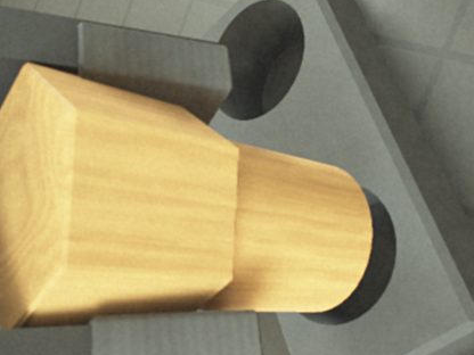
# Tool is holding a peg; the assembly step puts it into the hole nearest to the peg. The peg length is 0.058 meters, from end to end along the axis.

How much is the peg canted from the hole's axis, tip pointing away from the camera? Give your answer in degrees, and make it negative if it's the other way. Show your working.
Tip at (322, 239)
50 mm back along its center line: (76, 207)
If it were straight, that would be at (108, 182)
The difference has a component of 29.5 px further from the camera
At about 4.22 px/mm, that's 29.5 / 4.22 = 7.0 mm
Its back end leans asin(7.0 / 50) = 8° that way, so its tip points nearer to the camera
Answer: -8

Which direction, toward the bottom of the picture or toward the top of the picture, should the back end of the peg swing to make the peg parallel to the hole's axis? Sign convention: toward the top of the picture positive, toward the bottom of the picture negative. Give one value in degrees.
5

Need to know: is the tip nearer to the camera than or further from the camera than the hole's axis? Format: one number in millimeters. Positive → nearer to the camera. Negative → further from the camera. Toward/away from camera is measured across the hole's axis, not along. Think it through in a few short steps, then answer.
Tip at (322, 239), hole at (333, 253)
Gap along the axis ≈ 11.6 mm
Pushed straight in, it lands at (354, 247)
Its miss has a component of 18.9 px nearer to the camera
Scale that way ≈ 3.82 px/mm
Offset = 18.9 / 3.82 = 4.9 mm
Answer: 4.9

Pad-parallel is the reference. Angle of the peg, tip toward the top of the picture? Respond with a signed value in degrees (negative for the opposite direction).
1

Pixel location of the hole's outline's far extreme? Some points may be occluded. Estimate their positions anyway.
(279, 239)

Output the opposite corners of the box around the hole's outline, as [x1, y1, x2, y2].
[277, 182, 396, 325]

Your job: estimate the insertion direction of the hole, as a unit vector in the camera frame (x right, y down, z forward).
[0.57, 0.13, 0.81]

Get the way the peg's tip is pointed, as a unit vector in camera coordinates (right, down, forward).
[0.70, 0.07, 0.71]
